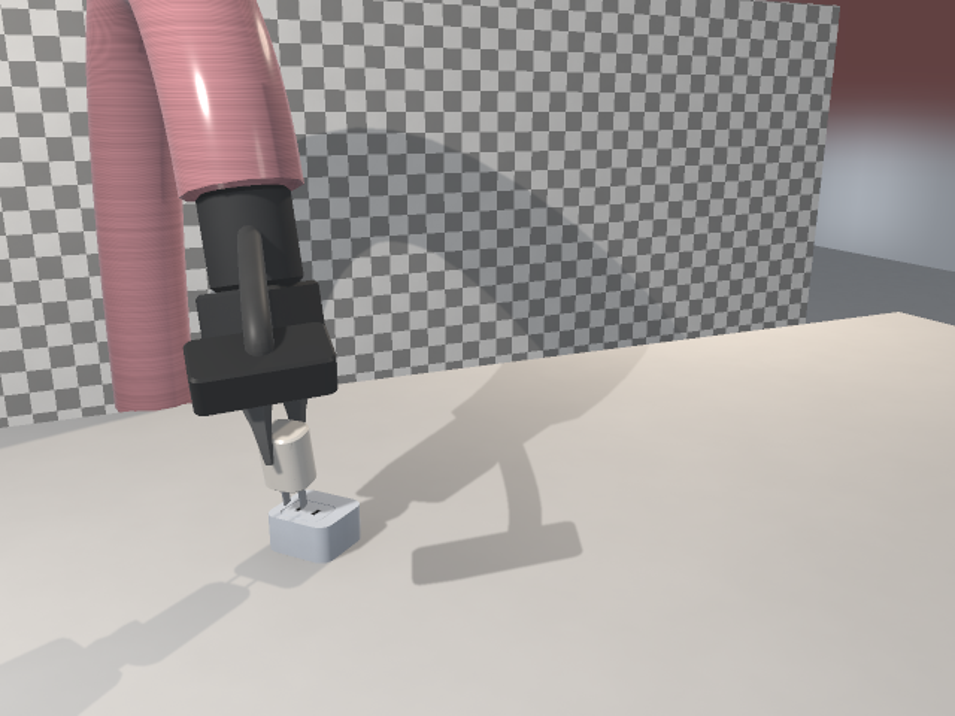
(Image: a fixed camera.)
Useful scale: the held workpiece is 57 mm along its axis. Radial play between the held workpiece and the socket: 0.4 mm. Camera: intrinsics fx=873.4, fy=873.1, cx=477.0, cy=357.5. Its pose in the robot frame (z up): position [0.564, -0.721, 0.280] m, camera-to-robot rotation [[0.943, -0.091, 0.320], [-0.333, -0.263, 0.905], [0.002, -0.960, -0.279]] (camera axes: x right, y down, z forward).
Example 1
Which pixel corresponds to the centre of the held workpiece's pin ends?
(295, 505)
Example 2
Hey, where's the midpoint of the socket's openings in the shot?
(308, 510)
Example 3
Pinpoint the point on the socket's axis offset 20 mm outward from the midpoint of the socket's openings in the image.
(306, 482)
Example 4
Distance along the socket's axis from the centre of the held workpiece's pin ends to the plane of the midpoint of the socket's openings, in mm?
3.7 mm
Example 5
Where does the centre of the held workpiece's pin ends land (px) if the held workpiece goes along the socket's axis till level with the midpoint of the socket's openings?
(296, 510)
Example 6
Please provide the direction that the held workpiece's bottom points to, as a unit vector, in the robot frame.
[0.11, 0.12, -0.99]
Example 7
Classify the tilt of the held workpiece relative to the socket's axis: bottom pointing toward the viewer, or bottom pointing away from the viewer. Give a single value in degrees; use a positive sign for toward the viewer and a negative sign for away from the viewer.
-8
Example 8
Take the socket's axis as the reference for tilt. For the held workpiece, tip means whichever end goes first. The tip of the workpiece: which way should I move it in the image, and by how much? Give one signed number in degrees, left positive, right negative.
5°
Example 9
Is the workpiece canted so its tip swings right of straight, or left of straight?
Right
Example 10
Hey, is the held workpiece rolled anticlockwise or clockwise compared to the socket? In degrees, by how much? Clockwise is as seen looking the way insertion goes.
Can't tell exactly from this view: somewhere between 7 degrees clockwise and 25 degrees anticlockwise. I'd look again from closer, or from another side.
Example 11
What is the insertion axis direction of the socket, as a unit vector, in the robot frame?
[0.00, 0.00, -1.00]
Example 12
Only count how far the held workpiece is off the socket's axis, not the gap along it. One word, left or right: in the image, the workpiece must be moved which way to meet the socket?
right
